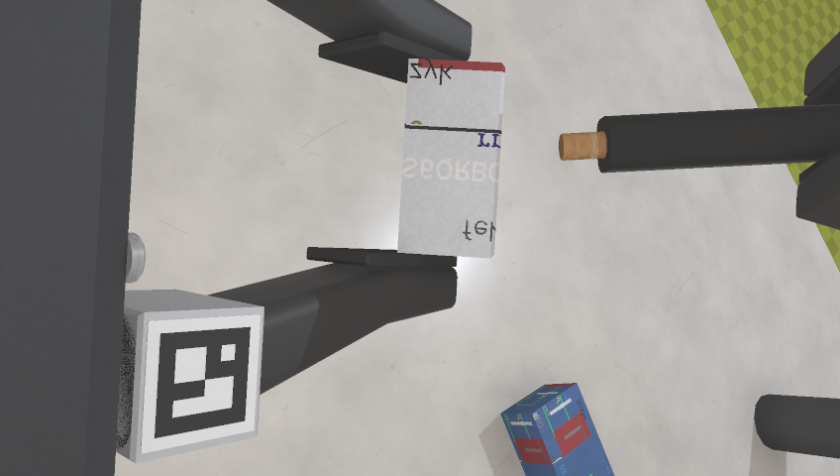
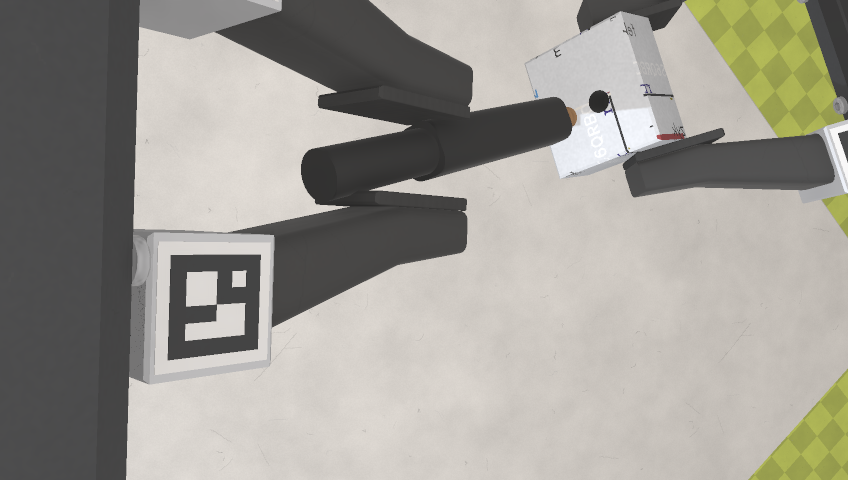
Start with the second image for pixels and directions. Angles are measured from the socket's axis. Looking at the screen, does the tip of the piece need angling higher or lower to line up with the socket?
Lower
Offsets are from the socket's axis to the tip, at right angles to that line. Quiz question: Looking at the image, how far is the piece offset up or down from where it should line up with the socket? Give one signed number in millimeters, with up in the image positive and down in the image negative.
-3.9 mm
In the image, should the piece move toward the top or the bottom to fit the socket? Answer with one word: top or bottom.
top
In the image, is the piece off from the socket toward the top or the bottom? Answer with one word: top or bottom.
bottom
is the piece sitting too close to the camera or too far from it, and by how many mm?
too far from the camera, 1.3 mm
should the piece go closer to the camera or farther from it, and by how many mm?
closer to the camera, 1.3 mm
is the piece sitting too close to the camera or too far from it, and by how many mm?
too far from the camera, 1.3 mm
